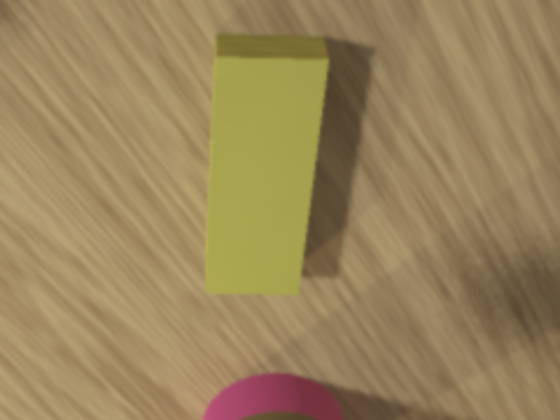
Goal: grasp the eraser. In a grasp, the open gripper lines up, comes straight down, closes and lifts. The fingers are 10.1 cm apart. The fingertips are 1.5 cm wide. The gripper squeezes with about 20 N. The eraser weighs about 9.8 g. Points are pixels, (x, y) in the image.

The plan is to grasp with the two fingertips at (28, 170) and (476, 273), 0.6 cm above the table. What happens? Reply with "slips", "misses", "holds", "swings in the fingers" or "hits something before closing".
holds
